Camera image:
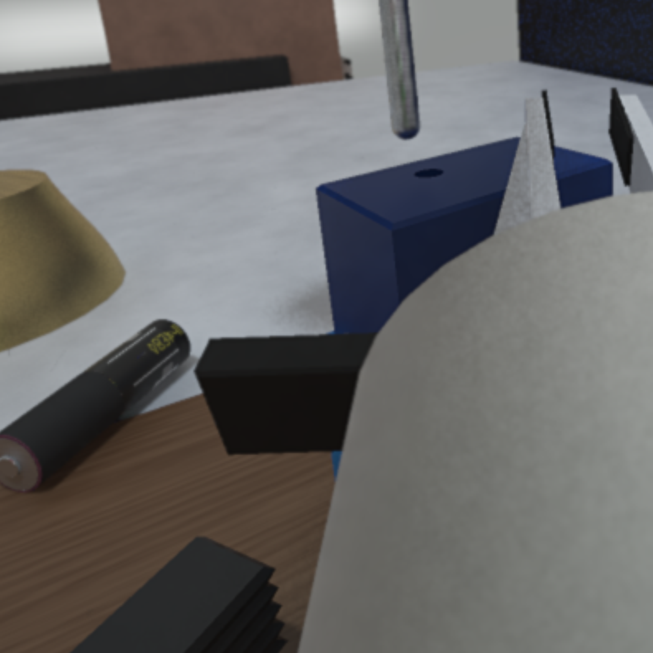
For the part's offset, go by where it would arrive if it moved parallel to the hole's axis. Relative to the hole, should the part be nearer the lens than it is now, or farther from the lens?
Nearer
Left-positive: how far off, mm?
4.5 mm
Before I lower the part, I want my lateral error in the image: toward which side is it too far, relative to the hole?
The left.
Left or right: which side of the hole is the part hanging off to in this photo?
left
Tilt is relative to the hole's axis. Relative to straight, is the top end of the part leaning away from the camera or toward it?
It leans 12 degrees away from the camera.
